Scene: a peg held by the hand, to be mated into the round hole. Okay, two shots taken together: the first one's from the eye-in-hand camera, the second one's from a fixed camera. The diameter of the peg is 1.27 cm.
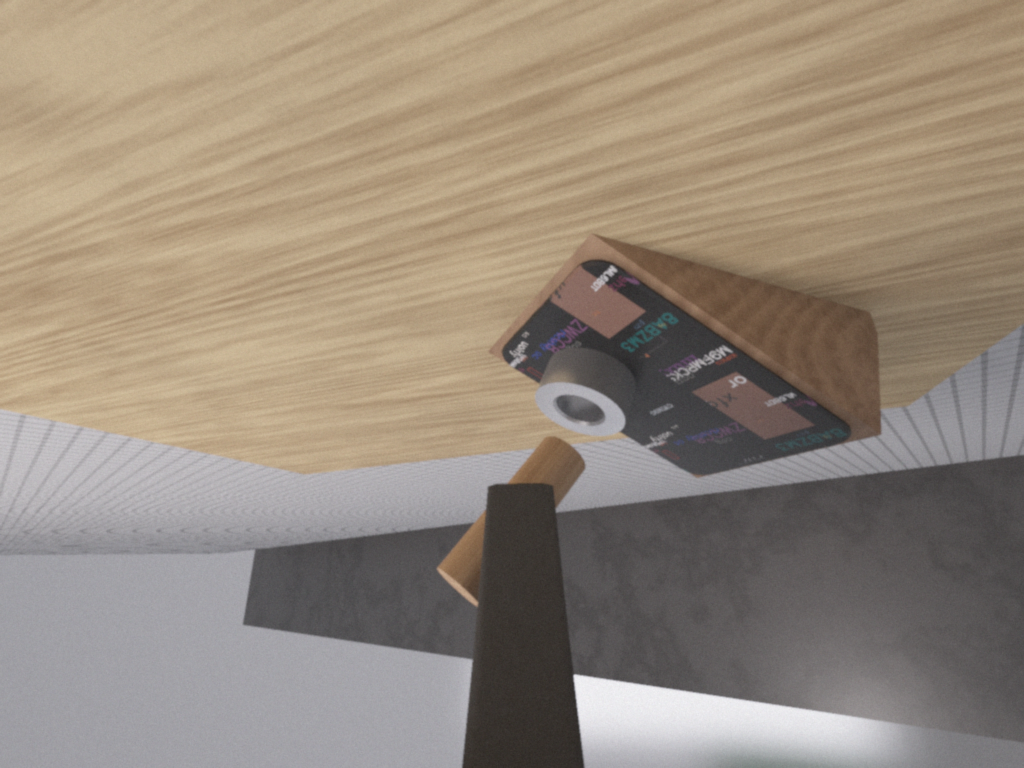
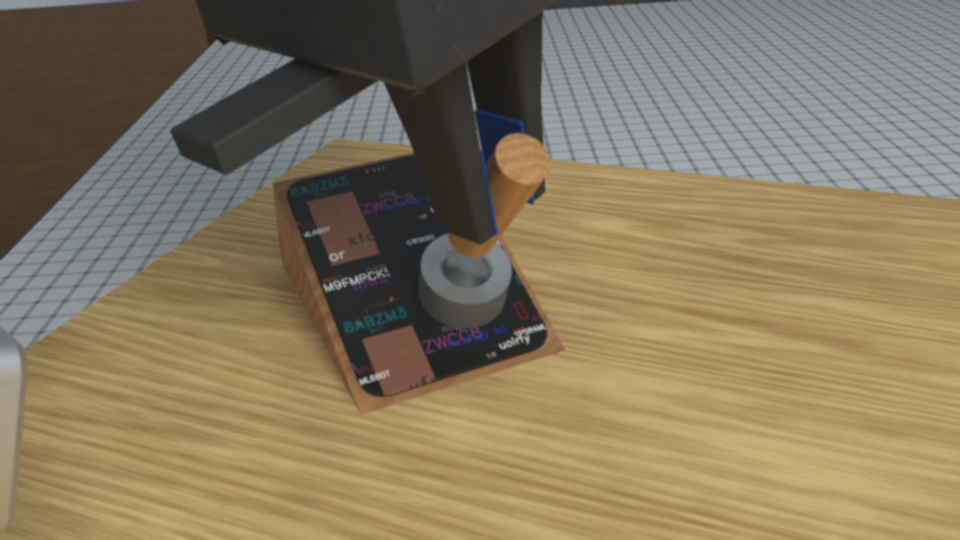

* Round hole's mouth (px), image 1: (578, 410)
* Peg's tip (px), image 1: (564, 454)
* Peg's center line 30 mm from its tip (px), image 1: (488, 551)
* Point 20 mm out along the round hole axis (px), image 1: (554, 478)
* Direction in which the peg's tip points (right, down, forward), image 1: [0.61, -0.64, 0.47]
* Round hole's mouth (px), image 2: (466, 266)
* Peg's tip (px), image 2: (471, 235)
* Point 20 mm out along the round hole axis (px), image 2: (475, 218)
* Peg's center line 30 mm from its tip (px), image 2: (508, 180)
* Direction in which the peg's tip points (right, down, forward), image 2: [-0.29, 0.38, 0.88]
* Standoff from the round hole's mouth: 13.2 mm
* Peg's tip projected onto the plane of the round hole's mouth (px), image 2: (466, 266)
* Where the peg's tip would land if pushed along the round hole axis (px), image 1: (579, 411)

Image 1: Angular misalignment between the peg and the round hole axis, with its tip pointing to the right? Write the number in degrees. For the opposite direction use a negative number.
16.6

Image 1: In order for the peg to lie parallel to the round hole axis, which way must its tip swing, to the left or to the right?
Left

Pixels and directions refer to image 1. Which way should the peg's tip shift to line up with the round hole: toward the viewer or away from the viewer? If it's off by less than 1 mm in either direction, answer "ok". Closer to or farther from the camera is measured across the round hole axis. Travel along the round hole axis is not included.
ok

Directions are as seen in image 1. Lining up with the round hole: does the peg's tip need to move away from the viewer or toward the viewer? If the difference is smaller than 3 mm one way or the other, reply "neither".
neither

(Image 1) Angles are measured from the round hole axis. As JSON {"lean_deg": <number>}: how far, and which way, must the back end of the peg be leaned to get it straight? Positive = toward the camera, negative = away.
{"lean_deg": -2.2}

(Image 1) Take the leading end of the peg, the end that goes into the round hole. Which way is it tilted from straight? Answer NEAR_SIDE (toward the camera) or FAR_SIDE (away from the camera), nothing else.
FAR_SIDE

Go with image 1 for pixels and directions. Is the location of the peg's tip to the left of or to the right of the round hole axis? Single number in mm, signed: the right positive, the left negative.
0.2

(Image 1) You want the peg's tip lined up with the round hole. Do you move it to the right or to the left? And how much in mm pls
Left, 0.2 mm

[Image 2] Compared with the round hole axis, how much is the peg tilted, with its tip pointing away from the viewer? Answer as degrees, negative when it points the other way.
11.8

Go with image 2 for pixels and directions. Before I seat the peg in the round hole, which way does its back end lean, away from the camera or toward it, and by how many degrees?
Toward the camera, by 11.8 degrees.
